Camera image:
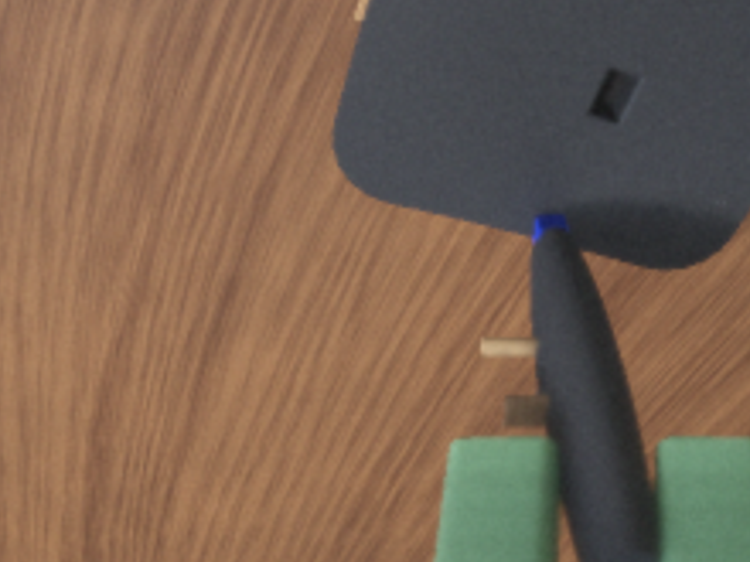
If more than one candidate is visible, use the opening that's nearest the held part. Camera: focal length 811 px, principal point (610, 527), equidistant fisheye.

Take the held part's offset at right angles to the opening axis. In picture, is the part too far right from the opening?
No
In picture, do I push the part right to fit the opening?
Yes
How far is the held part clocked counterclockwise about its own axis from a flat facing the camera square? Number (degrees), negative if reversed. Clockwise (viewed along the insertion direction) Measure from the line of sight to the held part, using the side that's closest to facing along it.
-17
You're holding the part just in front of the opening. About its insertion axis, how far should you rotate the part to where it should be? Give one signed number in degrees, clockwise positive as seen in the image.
+14°
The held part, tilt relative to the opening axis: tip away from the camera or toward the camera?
away
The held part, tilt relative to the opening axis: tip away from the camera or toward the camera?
away
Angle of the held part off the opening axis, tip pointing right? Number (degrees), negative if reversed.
-2
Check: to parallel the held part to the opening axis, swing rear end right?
no
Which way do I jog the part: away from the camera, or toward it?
toward
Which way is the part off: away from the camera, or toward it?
away
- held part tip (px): (547, 234)
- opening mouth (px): (614, 97)
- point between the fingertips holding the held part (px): (606, 466)
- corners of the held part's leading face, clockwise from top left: (536, 213), (564, 214), (558, 254), (531, 254)
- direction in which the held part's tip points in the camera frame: [-0.16, -0.74, 0.65]
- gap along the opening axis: 2 mm
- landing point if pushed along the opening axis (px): (546, 227)
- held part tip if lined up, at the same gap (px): (617, 103)
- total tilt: 5°
